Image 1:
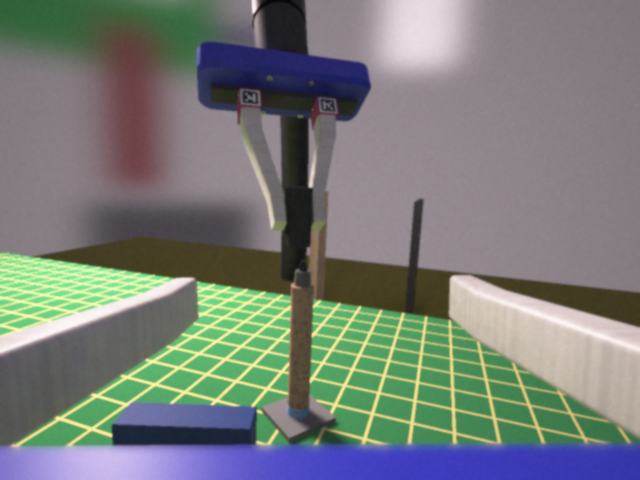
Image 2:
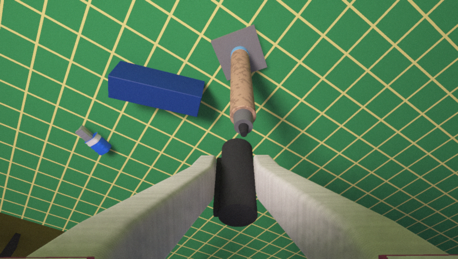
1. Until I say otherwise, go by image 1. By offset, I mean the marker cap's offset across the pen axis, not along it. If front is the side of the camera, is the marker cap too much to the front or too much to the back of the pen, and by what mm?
Too much to the front, 2 mm.
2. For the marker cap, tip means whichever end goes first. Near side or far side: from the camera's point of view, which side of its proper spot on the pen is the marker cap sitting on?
Near side
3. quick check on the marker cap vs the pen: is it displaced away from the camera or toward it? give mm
toward the camera, 2 mm
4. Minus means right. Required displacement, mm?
-4 mm
